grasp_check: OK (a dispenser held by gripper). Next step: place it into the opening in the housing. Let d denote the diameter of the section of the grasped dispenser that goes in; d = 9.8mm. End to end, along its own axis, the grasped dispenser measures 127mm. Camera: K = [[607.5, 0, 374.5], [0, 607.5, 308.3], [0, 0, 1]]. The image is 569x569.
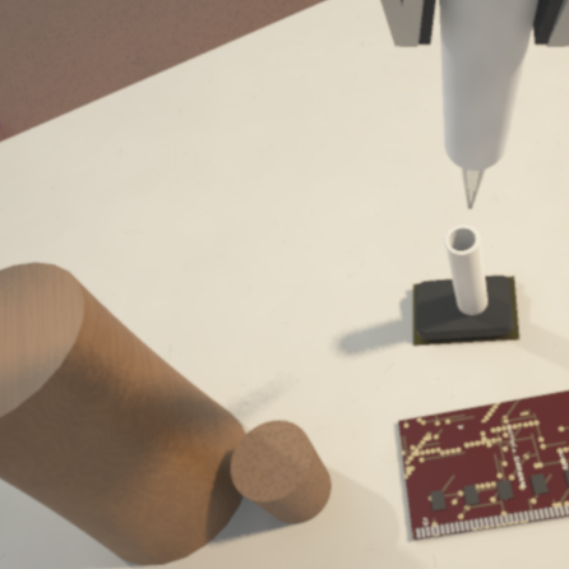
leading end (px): [470, 206]
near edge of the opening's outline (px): [463, 251]
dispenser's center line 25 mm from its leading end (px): [472, 180]
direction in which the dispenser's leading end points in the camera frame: [0.13, 0.16, 0.98]
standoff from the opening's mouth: 35.9 mm
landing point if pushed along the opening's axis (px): [477, 259]
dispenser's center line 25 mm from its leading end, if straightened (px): [463, 159]
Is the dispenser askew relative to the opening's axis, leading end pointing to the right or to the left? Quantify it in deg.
4 degrees left
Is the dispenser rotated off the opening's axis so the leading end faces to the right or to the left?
left
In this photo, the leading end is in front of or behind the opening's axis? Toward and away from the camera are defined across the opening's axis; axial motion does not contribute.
in front
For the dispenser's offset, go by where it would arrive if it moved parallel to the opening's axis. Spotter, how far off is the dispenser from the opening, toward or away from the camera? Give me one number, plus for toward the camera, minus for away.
+10.7 mm
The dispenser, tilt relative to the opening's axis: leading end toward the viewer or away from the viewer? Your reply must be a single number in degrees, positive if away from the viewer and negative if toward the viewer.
18
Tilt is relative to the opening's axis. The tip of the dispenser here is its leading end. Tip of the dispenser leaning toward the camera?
No
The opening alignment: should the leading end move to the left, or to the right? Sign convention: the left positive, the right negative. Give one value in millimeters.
4.7
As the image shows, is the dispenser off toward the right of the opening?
Yes
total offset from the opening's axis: 11.7 mm
